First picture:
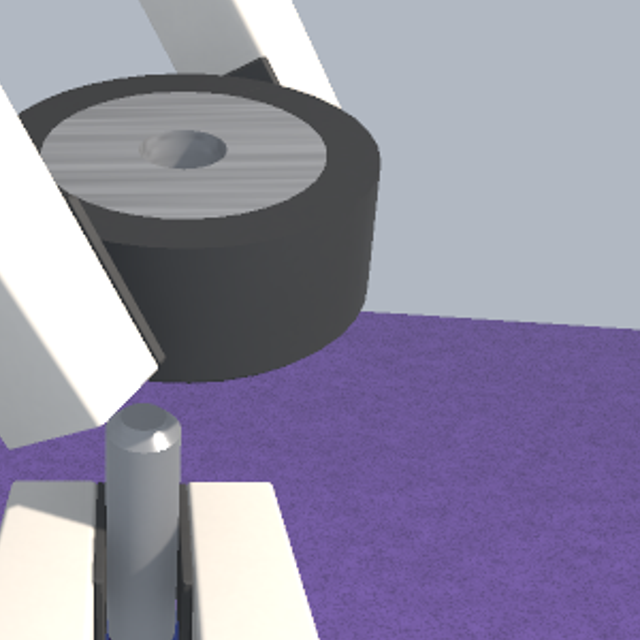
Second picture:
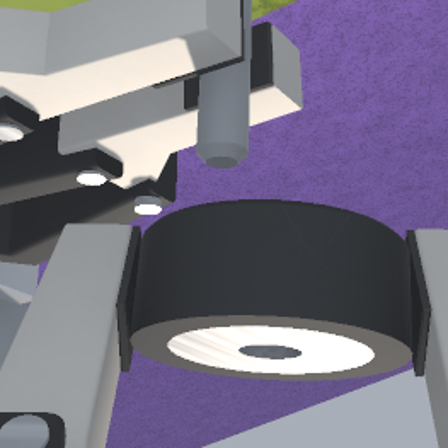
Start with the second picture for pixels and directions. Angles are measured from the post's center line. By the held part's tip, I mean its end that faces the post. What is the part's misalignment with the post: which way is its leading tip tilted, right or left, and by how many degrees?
Right, 2 degrees
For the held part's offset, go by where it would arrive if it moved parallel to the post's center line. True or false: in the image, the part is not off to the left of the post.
True
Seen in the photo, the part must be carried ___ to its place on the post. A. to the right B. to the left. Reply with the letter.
B
